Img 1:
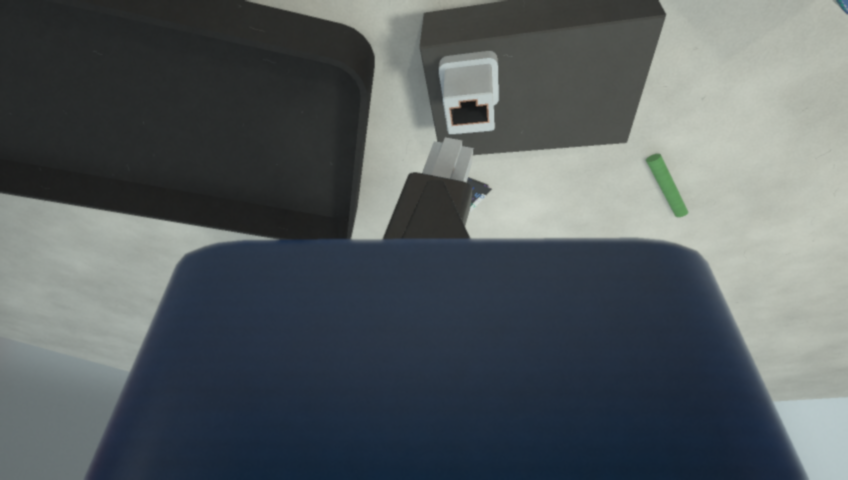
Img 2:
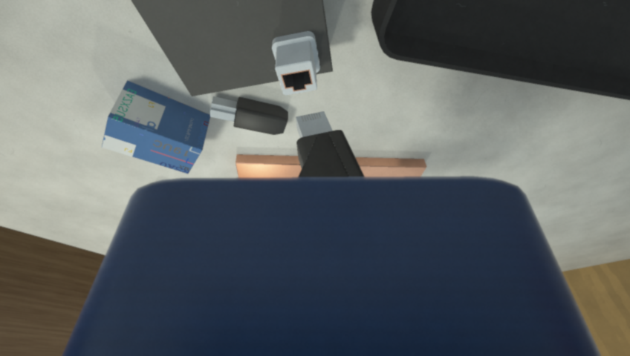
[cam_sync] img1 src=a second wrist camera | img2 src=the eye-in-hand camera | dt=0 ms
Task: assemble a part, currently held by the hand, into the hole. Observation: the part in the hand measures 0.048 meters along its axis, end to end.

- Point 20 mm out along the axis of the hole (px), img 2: (297, 110)
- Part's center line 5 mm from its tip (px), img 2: (313, 127)

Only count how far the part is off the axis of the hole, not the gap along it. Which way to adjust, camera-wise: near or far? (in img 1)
Far.
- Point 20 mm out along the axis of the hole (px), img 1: (469, 157)

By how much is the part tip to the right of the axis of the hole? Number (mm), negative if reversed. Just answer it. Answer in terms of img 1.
-4.8

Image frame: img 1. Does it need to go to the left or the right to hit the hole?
right
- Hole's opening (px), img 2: (296, 79)

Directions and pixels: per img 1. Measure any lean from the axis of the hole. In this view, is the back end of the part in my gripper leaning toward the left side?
Yes

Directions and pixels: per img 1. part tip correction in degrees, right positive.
-13
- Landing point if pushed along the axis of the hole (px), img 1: (455, 105)
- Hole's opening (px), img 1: (469, 115)
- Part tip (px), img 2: (310, 119)
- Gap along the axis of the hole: 21.8 mm
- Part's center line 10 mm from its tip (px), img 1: (444, 177)
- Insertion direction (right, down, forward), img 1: [0.07, -0.82, 0.57]

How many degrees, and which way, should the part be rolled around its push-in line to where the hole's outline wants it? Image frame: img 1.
8° counterclockwise.

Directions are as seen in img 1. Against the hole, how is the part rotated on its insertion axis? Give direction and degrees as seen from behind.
Clockwise 8°

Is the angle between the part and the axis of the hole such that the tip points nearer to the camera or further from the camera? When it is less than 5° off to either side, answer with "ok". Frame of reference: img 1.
ok
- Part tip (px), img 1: (453, 152)
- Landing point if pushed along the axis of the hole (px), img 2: (308, 86)
